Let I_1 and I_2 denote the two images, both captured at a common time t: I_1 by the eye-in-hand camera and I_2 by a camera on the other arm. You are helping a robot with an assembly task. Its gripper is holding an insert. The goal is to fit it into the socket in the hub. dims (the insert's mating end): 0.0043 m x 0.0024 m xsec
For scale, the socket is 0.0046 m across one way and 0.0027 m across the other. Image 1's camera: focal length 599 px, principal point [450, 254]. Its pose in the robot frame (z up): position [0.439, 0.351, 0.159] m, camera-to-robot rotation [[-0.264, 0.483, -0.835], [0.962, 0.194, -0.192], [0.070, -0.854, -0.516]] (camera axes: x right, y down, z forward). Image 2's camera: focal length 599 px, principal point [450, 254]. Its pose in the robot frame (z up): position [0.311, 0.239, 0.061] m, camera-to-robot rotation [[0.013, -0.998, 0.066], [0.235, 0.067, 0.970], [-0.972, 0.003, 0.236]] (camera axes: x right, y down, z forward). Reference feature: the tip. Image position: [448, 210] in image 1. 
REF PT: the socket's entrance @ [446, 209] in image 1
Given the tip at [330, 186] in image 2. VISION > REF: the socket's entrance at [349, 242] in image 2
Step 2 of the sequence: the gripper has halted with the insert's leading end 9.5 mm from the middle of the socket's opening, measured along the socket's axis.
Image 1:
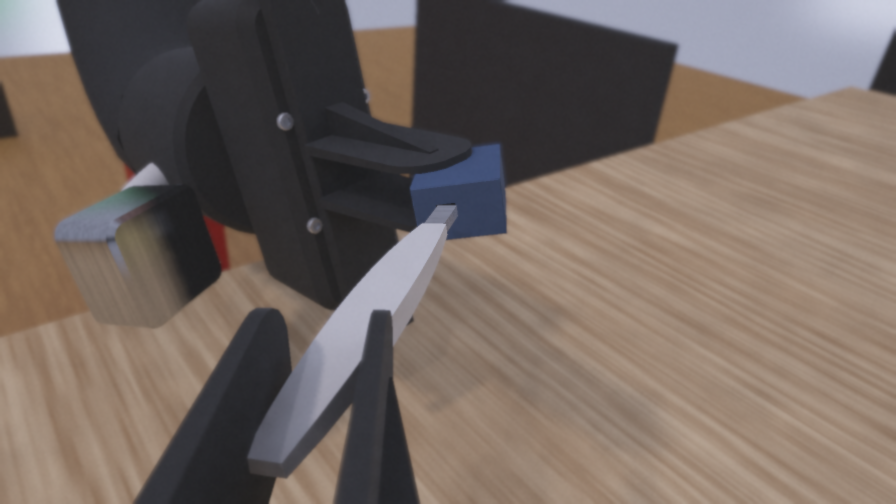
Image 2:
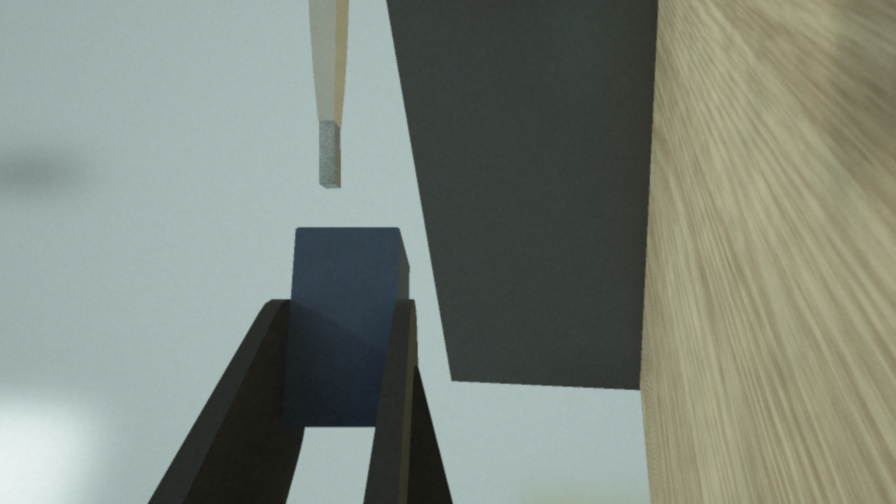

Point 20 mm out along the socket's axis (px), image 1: [438, 247]
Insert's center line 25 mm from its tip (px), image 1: [409, 264]
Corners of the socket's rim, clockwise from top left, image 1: [435, 205], [455, 202], [456, 213], [437, 215]
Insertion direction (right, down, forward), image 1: [0.07, -0.46, 0.89]
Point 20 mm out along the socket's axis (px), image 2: [354, 119]
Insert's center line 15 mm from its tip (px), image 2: [329, 91]
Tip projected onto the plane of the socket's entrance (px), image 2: [326, 245]
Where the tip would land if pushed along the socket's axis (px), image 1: [451, 194]
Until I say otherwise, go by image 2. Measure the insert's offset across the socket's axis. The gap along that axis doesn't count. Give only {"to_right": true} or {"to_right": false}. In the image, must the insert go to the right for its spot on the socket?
{"to_right": true}
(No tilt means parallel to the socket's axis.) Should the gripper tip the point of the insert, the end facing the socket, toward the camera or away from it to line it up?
Toward the camera
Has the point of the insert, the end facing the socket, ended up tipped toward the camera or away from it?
Away from it
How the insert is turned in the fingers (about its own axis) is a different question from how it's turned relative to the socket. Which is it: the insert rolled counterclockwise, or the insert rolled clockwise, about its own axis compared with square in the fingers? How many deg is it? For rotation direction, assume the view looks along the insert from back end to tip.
9 degrees counterclockwise
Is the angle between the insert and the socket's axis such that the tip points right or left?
Right
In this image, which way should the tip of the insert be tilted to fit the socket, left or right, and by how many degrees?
Left, 3 degrees
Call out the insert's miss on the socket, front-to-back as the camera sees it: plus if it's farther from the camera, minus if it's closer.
+2.4 mm
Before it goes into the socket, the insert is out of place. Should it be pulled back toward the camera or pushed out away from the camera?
Pulled back
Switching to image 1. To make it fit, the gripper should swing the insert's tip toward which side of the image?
Left
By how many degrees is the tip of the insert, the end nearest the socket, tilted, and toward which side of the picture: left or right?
12° to the right
